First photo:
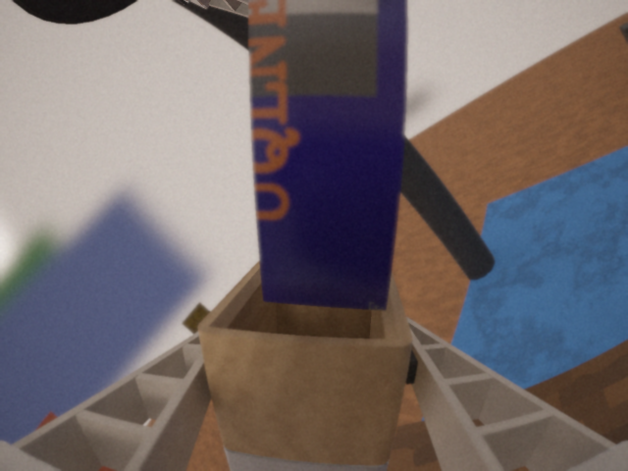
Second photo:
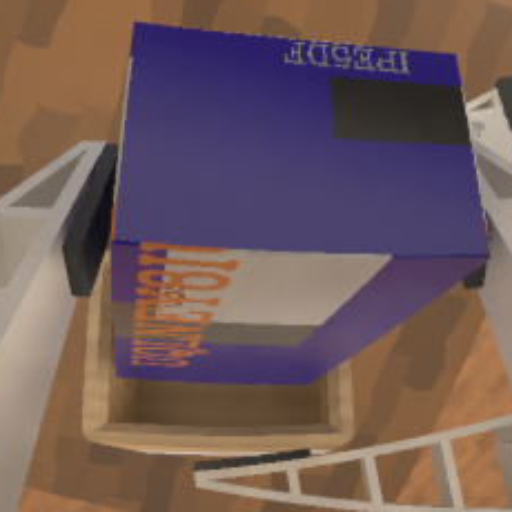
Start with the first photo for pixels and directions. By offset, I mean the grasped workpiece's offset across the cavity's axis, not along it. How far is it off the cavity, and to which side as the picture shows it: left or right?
4 mm to the right
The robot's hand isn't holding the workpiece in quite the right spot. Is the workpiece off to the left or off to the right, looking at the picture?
It's off to the right.
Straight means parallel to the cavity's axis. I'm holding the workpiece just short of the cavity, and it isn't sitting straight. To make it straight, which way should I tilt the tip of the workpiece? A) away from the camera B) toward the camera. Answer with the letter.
B
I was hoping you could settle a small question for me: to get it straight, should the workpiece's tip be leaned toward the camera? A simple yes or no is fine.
Yes
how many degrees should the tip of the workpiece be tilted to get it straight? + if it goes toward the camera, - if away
+12°
